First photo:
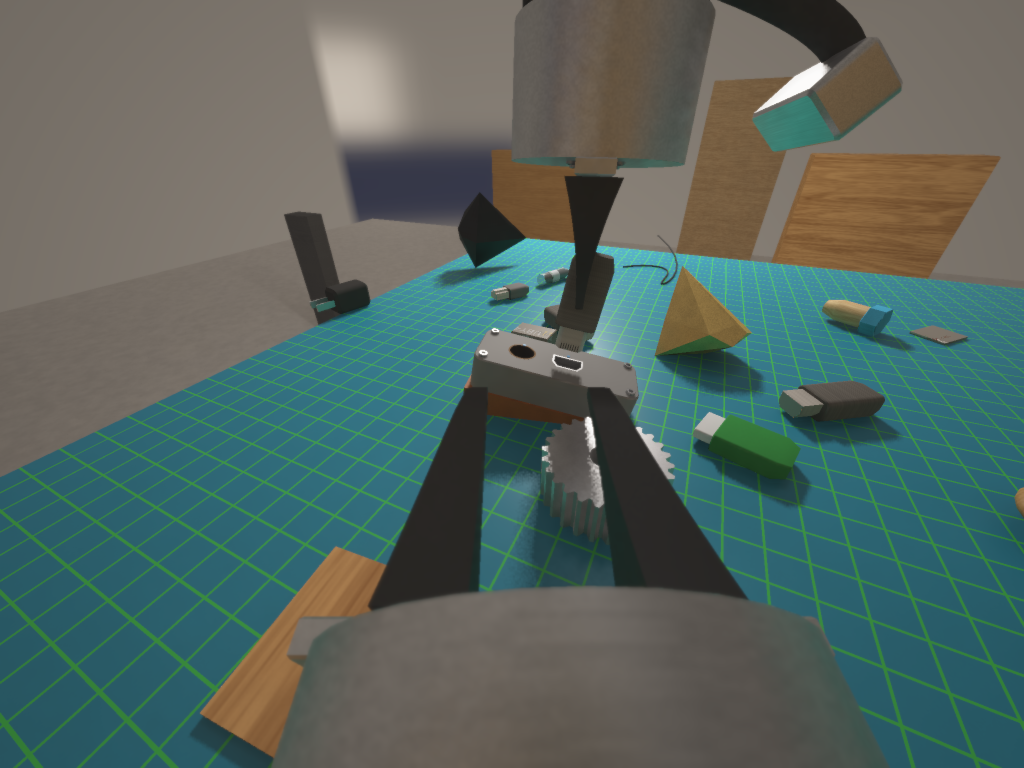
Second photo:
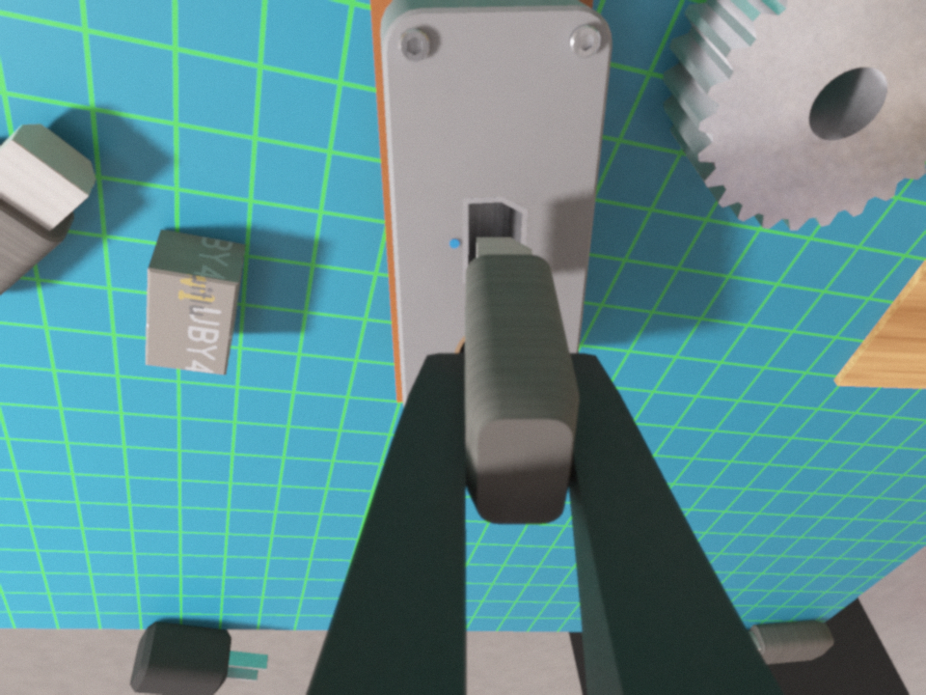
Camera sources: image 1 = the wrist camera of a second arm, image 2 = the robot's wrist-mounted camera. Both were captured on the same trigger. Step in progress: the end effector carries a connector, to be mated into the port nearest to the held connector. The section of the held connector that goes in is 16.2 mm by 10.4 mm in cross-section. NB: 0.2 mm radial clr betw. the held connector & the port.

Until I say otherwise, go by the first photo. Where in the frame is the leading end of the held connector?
[568, 347]
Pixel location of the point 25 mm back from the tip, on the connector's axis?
[580, 306]
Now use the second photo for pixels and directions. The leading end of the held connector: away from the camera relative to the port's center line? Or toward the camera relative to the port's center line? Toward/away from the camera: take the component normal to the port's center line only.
Away
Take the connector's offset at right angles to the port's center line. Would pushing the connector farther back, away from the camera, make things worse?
Yes
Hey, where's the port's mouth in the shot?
[494, 241]
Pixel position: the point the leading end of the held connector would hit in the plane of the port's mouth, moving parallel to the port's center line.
[494, 250]
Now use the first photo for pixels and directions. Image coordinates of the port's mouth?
[567, 363]
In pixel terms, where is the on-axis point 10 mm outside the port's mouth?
[571, 349]
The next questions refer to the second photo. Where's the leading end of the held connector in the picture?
[503, 275]
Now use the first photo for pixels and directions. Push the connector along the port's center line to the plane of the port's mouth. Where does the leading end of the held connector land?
[564, 362]
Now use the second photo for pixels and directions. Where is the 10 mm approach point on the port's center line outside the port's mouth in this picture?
[502, 263]
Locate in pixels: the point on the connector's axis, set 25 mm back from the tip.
[510, 348]
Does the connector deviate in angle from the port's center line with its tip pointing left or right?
Right
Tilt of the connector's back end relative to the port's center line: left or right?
Left
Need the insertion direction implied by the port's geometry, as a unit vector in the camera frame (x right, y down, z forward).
[-0.11, -0.55, 0.83]
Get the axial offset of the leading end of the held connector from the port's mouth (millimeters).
11
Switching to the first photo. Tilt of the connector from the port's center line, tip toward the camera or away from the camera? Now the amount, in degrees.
6 degrees toward
